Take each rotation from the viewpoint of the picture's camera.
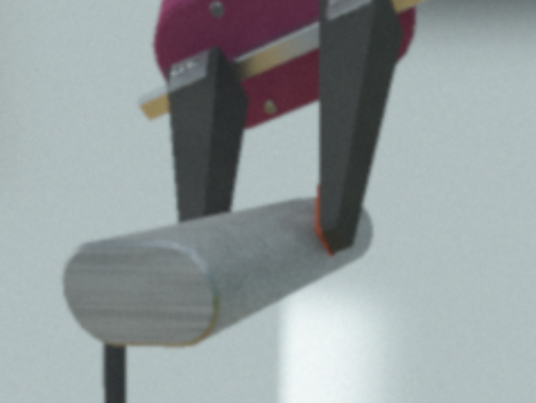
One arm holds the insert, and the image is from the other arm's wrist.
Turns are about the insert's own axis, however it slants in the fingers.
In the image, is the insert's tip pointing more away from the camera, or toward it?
toward
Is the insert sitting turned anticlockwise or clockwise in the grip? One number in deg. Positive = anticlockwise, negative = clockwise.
-16
